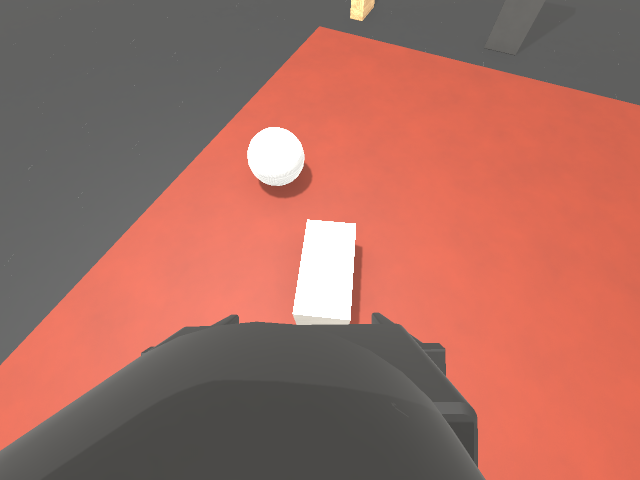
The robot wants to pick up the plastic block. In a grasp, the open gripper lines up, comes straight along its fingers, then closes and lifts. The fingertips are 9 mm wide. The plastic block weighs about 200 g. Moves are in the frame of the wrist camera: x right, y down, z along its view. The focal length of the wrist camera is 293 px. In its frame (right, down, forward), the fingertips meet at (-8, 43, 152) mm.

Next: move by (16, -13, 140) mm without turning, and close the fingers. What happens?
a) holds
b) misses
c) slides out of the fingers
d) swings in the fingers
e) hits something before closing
a

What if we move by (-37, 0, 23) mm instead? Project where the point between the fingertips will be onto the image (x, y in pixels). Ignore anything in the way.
(244, 311)

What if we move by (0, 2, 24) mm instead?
(307, 313)

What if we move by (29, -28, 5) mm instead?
(358, 267)

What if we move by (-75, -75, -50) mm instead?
(83, 146)
